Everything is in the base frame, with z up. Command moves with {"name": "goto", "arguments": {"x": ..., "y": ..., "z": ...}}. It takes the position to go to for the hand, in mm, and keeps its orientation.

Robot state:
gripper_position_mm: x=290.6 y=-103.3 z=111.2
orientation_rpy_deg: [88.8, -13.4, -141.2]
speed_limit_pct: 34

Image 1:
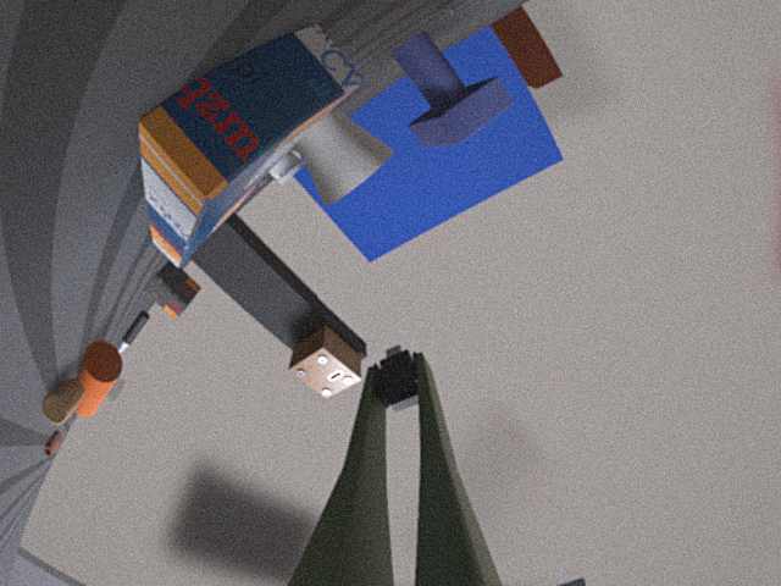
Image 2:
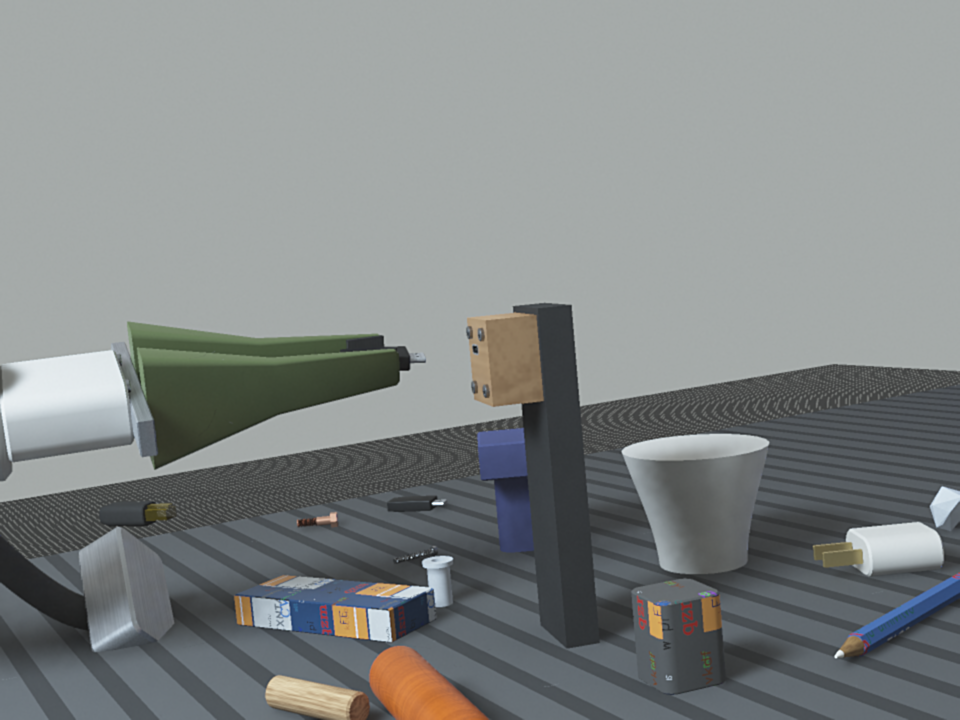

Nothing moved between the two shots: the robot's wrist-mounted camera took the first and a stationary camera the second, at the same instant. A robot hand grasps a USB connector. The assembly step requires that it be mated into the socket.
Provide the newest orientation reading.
[88.8, -13.4, -141.2]
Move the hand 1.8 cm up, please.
{"name": "goto", "arguments": {"x": 290.6, "y": -103.3, "z": 129.2}}
